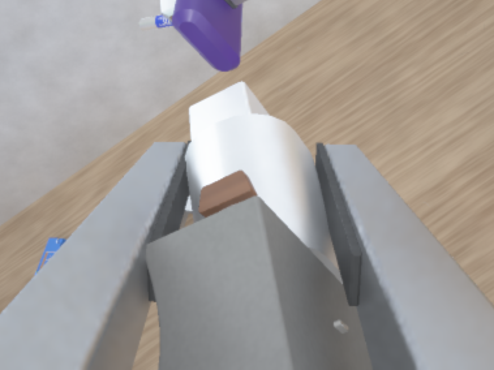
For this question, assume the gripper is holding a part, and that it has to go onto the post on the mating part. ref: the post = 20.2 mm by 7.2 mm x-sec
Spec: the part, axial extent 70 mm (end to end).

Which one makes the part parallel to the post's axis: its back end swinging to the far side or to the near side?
far side
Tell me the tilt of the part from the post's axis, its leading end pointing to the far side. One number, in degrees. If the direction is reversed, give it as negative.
6.5
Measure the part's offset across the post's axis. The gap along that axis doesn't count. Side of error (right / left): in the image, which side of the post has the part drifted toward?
Right
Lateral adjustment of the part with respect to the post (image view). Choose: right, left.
Left
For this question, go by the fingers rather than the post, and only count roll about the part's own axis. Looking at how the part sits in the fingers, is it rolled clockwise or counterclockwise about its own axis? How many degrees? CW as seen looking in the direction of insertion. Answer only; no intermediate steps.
counterclockwise, 27.7°
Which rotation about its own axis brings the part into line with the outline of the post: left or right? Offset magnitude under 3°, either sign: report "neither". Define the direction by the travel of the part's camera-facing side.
left
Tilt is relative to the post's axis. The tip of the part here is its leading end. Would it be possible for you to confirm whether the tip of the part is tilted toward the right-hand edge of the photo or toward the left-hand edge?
It is tilted toward the left-hand edge.
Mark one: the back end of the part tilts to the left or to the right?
right
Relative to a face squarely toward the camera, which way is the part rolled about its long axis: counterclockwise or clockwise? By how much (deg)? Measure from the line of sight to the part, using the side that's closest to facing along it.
counterclockwise, 20.3°
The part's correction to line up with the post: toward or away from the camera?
Toward
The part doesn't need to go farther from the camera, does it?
No, it doesn't.
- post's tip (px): (206, 47)
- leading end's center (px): (244, 129)
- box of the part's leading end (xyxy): [186, 79, 295, 171]
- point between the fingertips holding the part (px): (254, 158)
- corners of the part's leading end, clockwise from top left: (186, 107), (242, 79), (295, 149), (246, 171)
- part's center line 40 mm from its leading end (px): (283, 323)
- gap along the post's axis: 11.3 mm
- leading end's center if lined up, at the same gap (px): (201, 86)
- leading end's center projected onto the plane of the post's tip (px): (246, 90)
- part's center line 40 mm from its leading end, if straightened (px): (238, 336)
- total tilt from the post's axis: 11.4°
